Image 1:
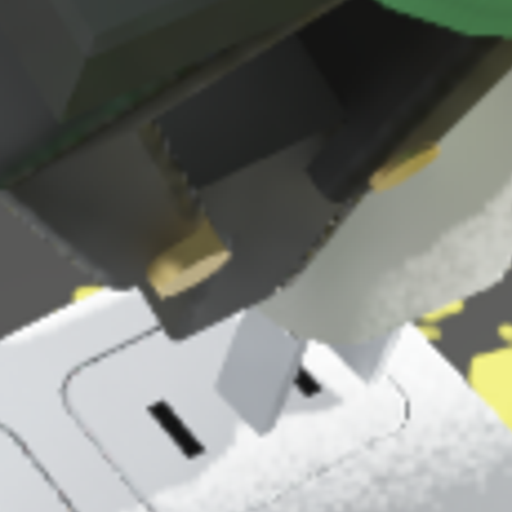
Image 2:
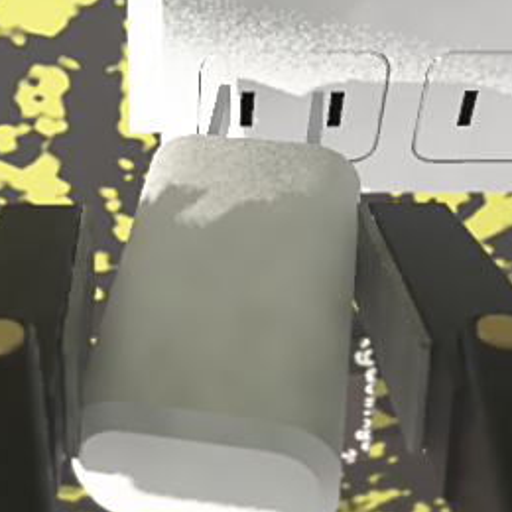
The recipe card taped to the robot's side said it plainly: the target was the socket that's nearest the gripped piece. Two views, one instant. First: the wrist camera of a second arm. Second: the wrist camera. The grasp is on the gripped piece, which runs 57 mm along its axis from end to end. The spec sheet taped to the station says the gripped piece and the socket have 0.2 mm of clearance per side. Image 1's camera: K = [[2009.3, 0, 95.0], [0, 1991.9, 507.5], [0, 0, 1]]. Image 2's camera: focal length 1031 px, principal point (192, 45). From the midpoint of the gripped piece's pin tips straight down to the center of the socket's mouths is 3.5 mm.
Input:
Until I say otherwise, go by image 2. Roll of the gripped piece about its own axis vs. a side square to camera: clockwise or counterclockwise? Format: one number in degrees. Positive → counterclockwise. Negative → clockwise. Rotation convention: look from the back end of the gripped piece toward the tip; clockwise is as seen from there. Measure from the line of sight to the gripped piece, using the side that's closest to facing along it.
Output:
8.1
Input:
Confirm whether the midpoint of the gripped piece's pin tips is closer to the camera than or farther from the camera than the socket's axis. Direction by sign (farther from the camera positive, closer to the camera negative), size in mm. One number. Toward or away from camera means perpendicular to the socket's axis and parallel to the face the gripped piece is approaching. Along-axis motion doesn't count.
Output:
-5
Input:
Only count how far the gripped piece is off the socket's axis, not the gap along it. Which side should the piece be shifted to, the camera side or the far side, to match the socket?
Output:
The far side, 5 mm.
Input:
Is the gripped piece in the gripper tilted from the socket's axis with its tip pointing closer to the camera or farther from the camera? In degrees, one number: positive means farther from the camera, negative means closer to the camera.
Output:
4.0
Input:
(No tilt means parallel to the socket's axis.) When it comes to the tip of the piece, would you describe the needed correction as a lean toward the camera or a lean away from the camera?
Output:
Toward
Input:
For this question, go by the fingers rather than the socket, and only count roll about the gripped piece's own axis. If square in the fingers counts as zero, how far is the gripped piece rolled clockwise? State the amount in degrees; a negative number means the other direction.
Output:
-3.5
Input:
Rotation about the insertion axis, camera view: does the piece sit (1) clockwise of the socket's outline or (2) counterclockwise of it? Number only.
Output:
2
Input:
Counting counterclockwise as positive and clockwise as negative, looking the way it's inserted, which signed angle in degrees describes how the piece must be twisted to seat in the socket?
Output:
-3.7°
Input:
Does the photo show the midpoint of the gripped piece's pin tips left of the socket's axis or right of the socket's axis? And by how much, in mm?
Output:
3 mm left
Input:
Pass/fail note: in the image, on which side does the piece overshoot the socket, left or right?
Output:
Left
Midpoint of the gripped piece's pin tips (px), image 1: (296, 388)
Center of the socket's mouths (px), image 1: (235, 398)
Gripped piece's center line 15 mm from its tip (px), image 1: (348, 266)
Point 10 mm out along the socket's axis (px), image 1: (243, 327)
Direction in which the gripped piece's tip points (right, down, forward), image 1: [-0.20, 0.62, 0.76]
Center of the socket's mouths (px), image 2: (291, 109)
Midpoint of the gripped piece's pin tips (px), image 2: (271, 104)
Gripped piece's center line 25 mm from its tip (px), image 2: (246, 235)
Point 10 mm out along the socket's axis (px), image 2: (299, 158)
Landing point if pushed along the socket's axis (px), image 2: (269, 87)
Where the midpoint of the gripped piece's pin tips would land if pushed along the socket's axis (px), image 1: (292, 412)
